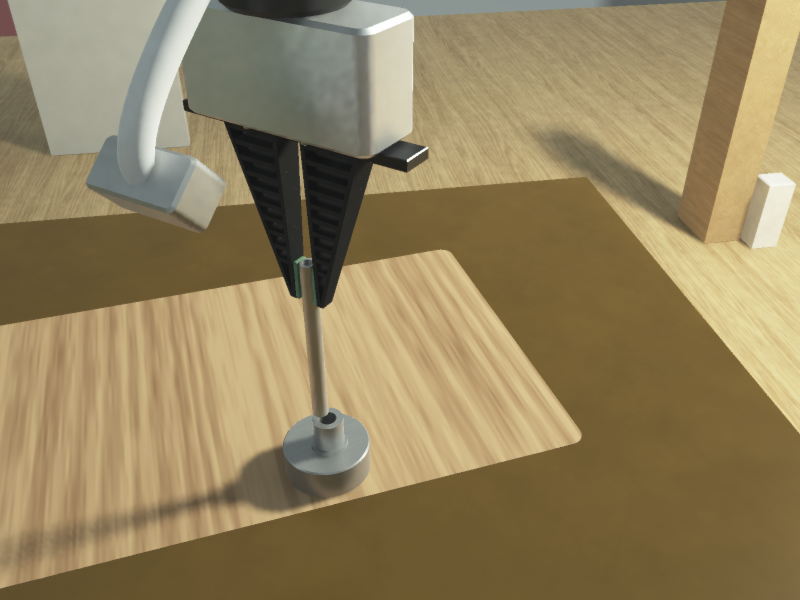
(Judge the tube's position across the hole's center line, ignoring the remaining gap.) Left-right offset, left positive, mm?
3.9 mm
